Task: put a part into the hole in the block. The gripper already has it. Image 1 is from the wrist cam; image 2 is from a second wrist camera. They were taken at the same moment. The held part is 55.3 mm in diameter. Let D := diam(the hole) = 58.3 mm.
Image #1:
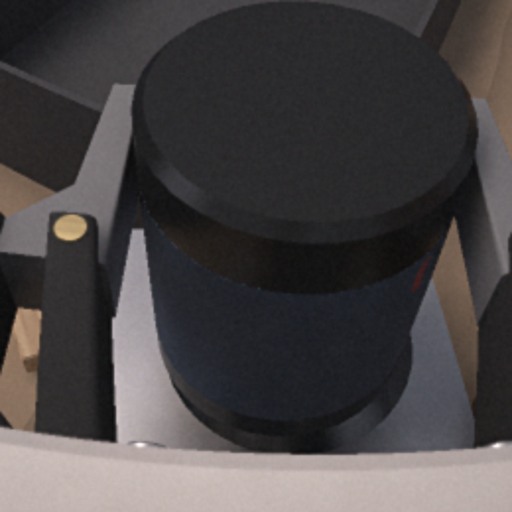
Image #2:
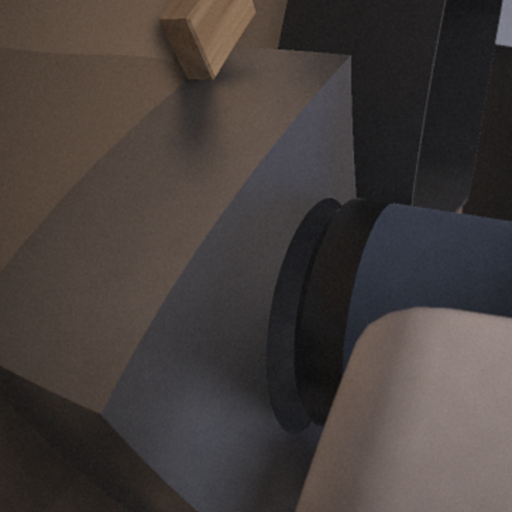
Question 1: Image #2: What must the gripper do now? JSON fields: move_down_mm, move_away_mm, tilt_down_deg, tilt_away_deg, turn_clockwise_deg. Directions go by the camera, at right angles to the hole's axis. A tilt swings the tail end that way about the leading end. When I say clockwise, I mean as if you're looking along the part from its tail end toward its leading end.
{"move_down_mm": 2.1, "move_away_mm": 1.8, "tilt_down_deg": 0, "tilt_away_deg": 0, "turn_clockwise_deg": 0}
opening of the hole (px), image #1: [289, 342]
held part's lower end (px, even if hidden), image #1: [279, 330]
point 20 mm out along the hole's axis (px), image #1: [297, 297]
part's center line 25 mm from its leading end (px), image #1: [287, 269]
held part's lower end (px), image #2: [335, 311]
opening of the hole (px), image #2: [316, 316]
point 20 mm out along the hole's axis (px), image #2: [394, 331]
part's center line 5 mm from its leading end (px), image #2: [354, 315]
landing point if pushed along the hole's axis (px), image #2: [315, 308]
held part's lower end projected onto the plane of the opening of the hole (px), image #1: [278, 340]
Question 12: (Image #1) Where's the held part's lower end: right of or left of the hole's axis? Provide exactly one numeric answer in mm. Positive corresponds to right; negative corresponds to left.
-3
